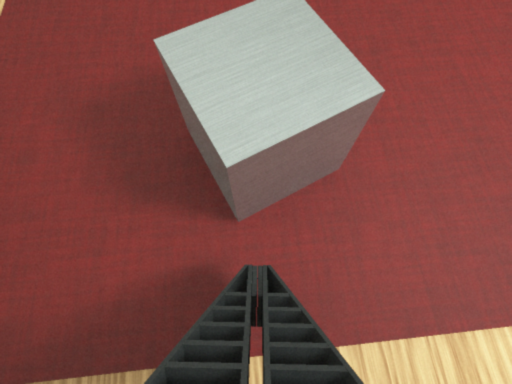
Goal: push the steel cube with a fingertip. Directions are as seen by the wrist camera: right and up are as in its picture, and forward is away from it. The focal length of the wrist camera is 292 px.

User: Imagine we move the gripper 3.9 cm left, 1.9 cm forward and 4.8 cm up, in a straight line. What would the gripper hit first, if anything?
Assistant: Nothing

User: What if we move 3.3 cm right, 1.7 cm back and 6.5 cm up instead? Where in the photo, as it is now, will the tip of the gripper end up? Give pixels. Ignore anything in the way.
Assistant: [351, 110]

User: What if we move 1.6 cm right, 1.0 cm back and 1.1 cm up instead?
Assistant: [300, 259]

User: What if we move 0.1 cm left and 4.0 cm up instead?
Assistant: [255, 182]
